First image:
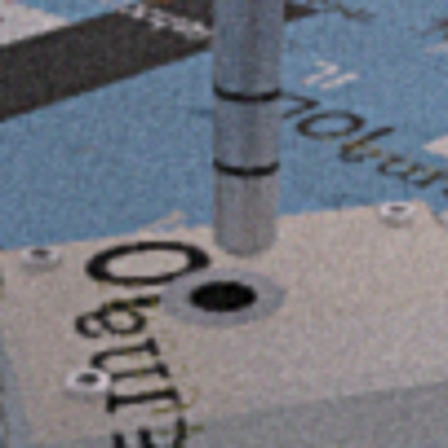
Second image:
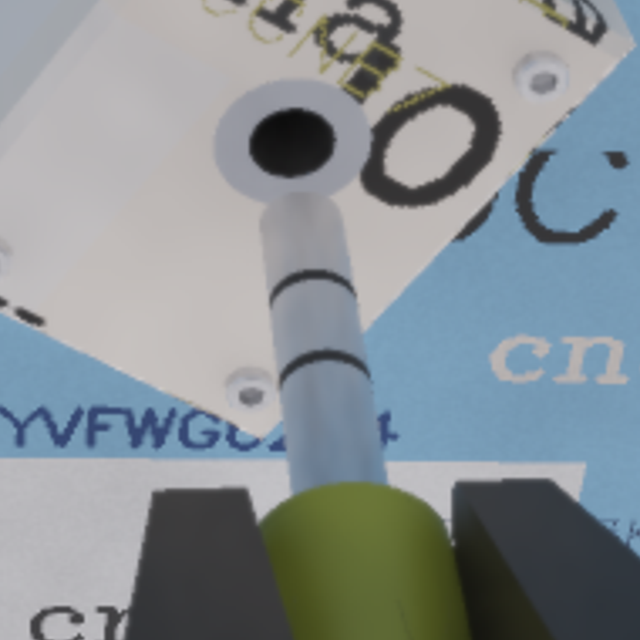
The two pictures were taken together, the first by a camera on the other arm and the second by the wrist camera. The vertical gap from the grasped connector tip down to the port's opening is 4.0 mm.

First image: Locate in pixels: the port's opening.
(222,296)
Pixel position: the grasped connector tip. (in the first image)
(244,247)
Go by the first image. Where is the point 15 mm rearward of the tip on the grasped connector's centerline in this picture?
(247,106)
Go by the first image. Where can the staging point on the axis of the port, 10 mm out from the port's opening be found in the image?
(219,205)
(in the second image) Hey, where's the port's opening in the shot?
(292,143)
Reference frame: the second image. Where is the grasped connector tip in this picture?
(300,214)
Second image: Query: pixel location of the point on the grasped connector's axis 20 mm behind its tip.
(330,424)
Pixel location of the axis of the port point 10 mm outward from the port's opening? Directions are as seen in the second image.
(310,231)
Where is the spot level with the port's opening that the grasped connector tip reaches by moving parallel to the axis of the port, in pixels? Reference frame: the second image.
(293,180)
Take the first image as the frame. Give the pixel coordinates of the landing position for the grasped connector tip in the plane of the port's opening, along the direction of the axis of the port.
(245,283)
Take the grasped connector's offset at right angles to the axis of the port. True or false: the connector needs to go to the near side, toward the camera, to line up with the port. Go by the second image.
True
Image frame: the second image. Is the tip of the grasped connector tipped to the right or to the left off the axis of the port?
right
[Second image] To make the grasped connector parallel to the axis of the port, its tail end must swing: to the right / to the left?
right
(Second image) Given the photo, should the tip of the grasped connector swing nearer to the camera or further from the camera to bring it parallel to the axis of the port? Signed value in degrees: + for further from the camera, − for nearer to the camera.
1
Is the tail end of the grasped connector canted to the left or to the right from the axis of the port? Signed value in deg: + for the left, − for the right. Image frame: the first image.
-2
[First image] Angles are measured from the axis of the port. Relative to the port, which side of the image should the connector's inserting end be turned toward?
Right
